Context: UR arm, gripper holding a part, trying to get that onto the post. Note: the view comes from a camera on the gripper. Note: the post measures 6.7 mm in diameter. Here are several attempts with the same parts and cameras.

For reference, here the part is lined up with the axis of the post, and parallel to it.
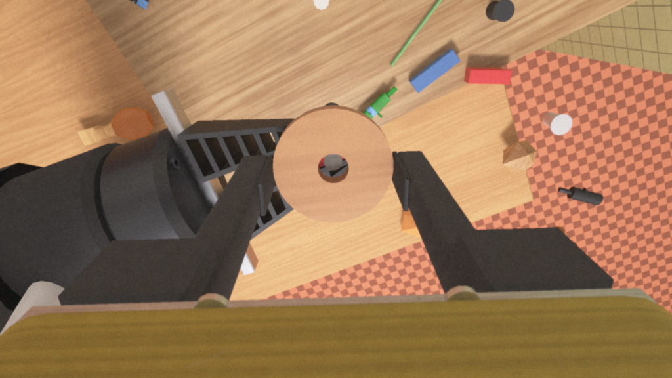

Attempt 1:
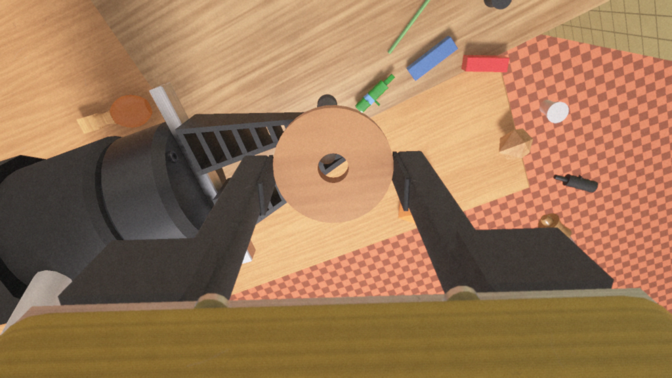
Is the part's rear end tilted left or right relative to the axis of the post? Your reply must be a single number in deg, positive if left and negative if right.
1
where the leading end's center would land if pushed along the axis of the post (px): [333, 156]
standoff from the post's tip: 7 mm

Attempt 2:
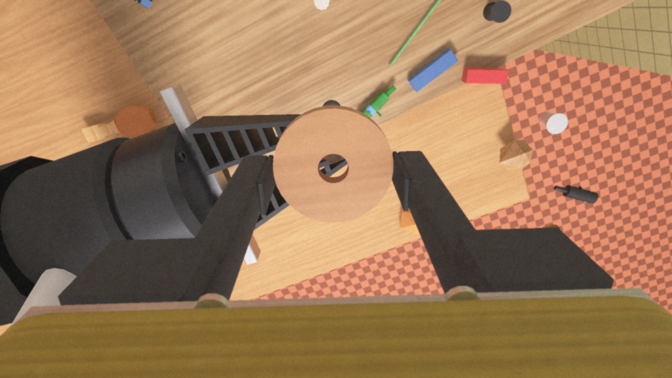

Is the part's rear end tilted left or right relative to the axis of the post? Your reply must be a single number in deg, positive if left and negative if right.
0
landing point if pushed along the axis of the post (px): [332, 154]
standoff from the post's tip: 10 mm

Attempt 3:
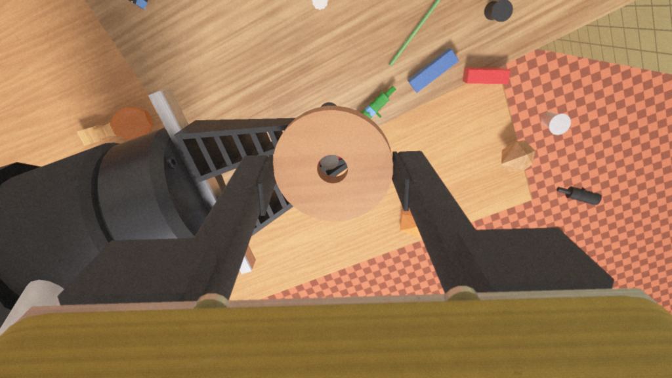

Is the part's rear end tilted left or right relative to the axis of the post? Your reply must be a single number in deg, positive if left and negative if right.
5
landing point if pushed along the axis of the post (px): [333, 160]
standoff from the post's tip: 2 mm

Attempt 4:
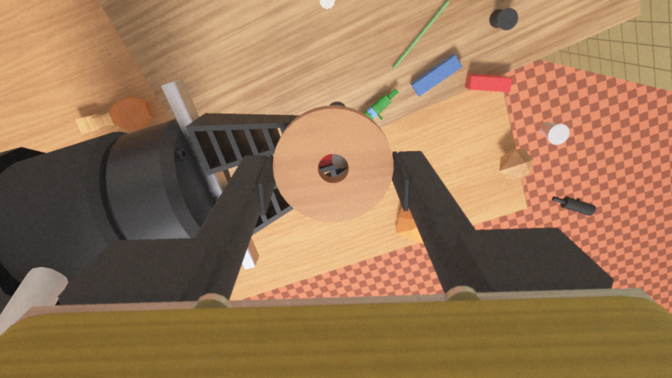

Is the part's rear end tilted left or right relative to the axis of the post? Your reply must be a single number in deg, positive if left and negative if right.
0
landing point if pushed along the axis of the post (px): [333, 160]
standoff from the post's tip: 3 mm

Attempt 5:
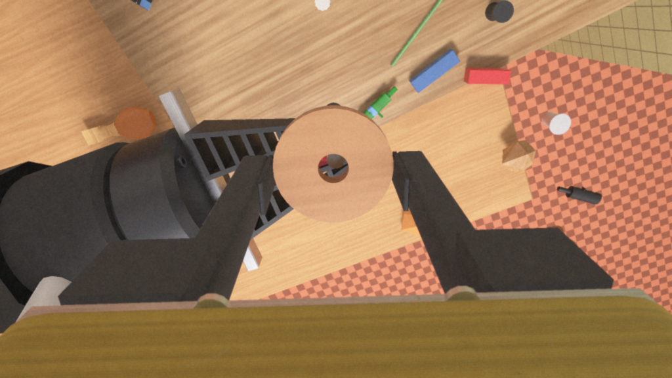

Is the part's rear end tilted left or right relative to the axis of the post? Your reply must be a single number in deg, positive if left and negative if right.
0
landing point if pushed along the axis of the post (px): [333, 157]
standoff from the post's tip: 6 mm

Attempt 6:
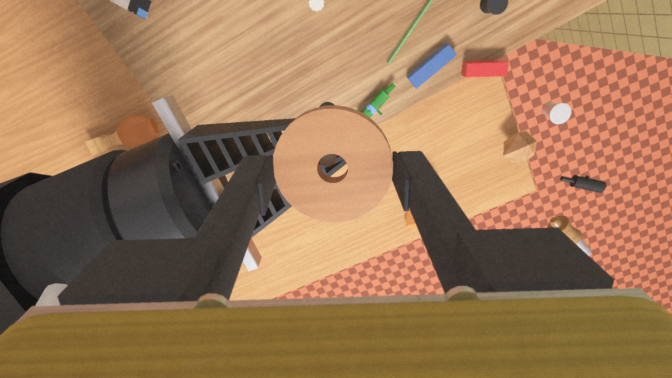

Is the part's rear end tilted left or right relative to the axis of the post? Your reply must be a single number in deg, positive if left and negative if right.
5
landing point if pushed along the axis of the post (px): [333, 155]
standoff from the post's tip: 8 mm
